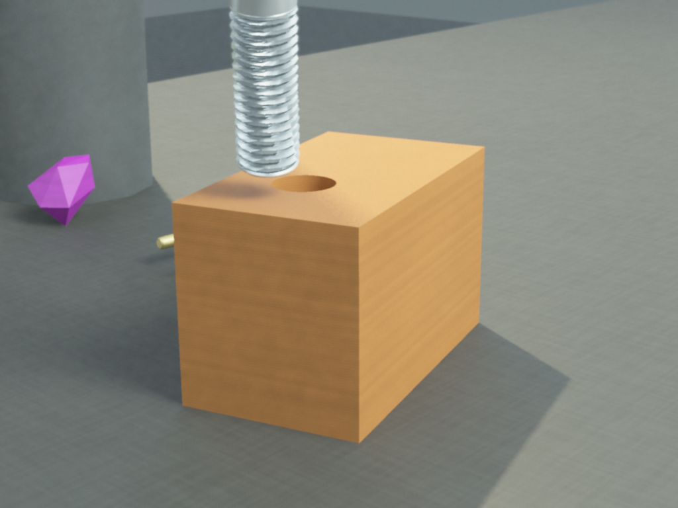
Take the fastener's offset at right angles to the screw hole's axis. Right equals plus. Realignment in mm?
8.9 mm
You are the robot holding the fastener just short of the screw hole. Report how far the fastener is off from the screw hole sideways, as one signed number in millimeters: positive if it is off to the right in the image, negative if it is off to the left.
-8.9 mm
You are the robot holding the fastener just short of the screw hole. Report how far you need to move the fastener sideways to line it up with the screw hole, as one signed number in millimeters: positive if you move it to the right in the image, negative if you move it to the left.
+8.9 mm
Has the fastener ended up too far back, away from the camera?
No
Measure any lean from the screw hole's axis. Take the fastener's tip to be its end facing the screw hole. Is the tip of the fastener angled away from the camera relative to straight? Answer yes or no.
yes
